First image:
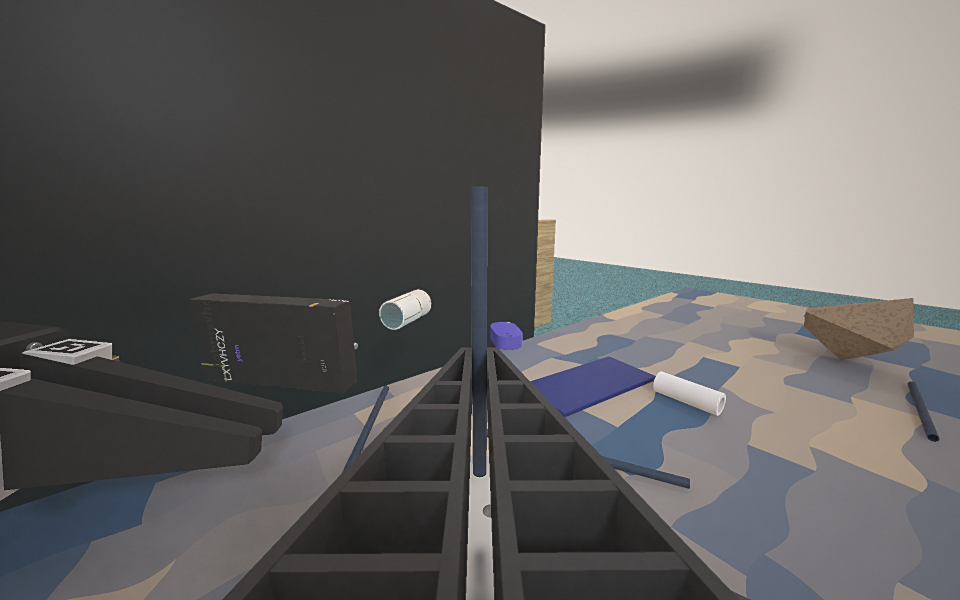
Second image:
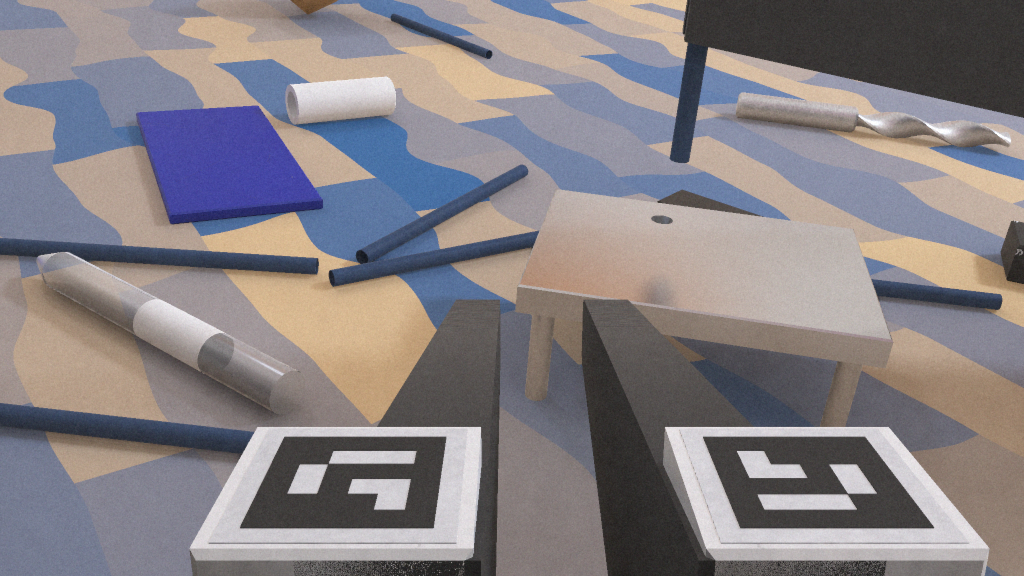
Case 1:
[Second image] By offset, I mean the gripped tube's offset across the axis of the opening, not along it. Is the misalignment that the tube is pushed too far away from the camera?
No

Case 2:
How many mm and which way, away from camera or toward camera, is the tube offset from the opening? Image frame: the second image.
3 mm toward the camera.

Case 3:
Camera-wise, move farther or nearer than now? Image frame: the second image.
Farther

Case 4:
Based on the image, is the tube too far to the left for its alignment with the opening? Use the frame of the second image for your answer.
No

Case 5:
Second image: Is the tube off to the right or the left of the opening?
It's off to the right.
